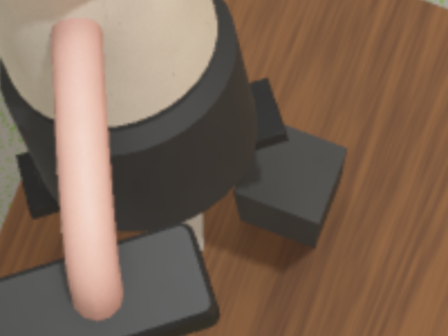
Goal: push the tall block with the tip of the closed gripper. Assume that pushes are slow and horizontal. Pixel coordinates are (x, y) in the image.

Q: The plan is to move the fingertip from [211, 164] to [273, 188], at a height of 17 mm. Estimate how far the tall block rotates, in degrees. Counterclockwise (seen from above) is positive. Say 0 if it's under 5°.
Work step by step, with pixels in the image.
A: In the image, it goes mostly right.
The center of mass is at [290, 186]. Projected to the push's height, it's at [290, 195].
The push's line passes through the center of mass.
Pushing right, through the center of mass, slides it with almost no turn.
Answer: 0
